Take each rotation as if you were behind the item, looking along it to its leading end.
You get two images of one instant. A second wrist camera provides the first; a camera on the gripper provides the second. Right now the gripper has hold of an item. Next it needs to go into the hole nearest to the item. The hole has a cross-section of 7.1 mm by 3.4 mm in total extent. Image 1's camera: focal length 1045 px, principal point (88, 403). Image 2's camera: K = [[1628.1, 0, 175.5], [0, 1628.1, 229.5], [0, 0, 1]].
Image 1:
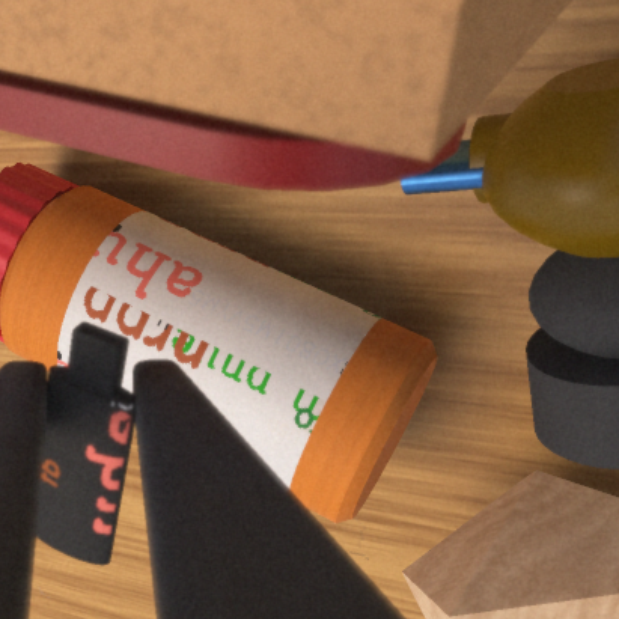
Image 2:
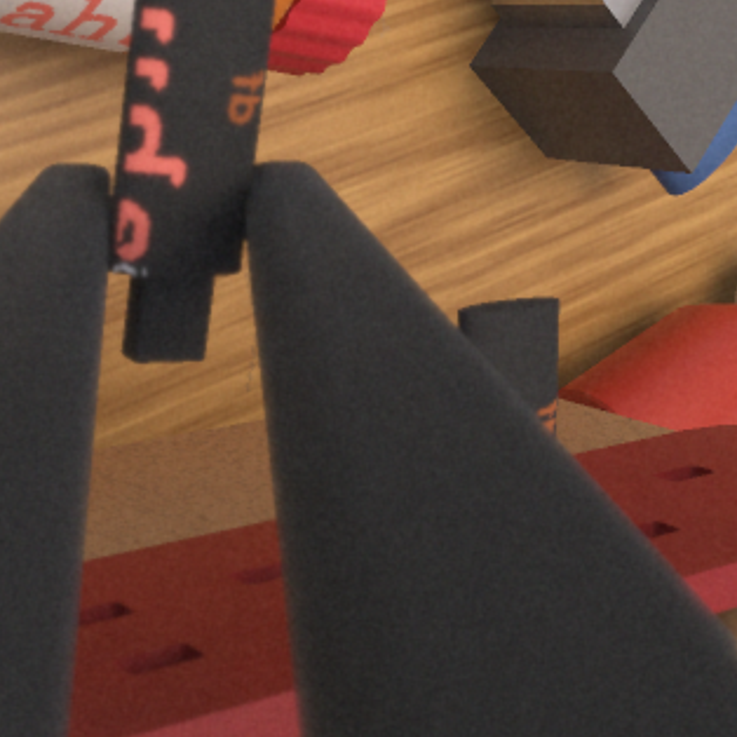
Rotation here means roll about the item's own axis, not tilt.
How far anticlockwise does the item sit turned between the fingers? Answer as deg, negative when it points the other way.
30
